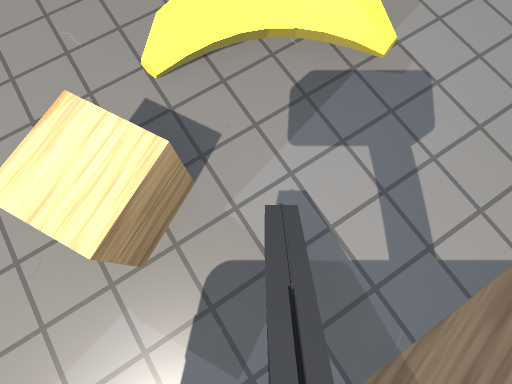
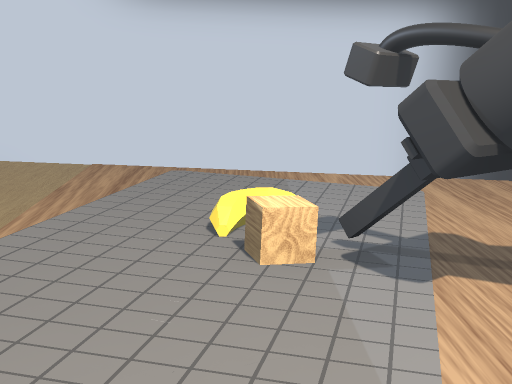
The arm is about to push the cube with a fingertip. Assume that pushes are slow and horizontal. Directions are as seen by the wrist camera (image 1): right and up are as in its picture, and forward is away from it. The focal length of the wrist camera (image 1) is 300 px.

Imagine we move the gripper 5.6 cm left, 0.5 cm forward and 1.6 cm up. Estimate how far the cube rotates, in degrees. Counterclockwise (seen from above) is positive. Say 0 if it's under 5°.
27

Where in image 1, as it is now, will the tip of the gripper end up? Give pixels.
(127, 178)
